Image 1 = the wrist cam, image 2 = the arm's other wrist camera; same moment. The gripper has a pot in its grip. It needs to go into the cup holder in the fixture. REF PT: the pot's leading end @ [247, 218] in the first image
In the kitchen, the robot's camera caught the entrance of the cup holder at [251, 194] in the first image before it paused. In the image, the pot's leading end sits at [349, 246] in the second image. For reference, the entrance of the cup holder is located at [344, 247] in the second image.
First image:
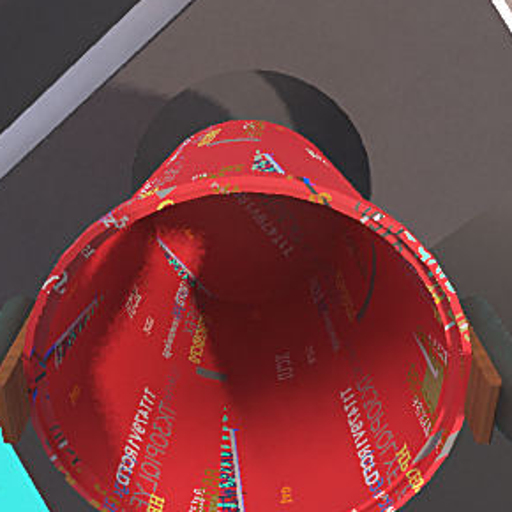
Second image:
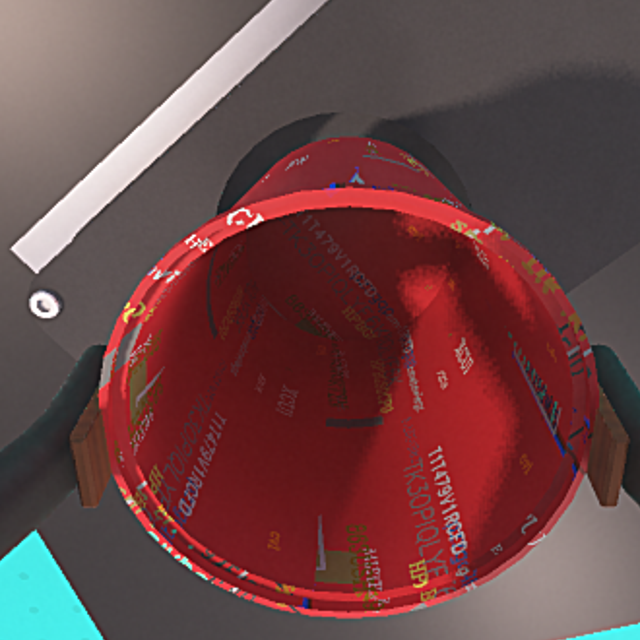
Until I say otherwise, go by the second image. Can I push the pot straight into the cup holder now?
Yes. It's lined up and straight, so push it straight in.
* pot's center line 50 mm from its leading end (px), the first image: [247, 331]
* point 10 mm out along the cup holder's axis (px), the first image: [252, 209]
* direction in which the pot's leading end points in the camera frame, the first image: [0.00, -0.46, 0.89]
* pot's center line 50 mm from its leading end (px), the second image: [349, 367]
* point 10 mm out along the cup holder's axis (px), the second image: [343, 264]
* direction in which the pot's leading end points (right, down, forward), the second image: [0.00, -0.46, 0.89]
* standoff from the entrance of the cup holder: 7.4 mm
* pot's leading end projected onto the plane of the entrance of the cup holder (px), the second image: [349, 233]
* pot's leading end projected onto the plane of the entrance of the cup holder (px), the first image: [246, 206]
